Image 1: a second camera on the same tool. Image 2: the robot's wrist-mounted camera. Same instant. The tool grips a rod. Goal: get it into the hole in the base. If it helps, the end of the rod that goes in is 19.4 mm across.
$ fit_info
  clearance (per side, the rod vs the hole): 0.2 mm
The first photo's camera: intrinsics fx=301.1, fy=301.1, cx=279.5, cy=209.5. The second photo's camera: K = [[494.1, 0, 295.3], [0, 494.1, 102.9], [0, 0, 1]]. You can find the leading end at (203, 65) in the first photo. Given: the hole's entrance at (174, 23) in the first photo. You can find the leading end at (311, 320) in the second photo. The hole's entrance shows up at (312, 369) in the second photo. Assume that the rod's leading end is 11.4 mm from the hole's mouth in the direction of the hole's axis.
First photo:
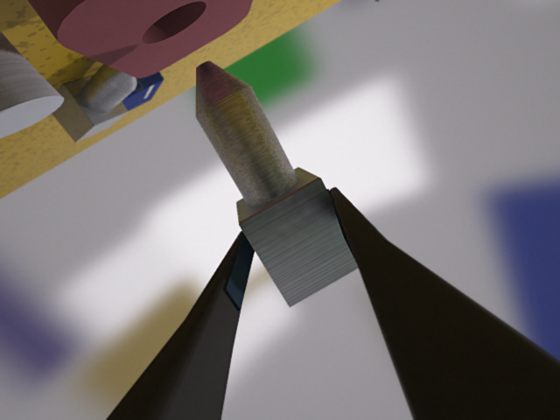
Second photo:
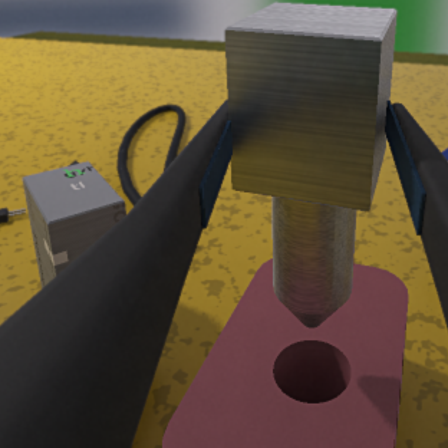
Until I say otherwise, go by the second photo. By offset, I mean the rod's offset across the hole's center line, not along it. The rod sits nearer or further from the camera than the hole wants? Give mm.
Further, 4.0 mm.
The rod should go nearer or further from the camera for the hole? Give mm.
Nearer, 4.0 mm.
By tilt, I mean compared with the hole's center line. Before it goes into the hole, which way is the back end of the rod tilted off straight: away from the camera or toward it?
The back end is tilted 3.9° toward the camera.
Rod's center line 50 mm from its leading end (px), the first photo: (281, 206)
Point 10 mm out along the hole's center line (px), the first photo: (196, 60)
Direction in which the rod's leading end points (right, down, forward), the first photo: [-0.46, -0.83, -0.30]
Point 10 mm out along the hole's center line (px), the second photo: (312, 337)
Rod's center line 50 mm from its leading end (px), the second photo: (315, 143)
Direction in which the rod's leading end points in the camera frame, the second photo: [-0.01, 0.93, 0.36]
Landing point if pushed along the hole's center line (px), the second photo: (311, 356)
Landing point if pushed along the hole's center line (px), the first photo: (180, 25)
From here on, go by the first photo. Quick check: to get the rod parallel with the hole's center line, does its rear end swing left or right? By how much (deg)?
Right, 1.3°
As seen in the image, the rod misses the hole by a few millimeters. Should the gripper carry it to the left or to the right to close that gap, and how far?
To the left, 1.0 mm
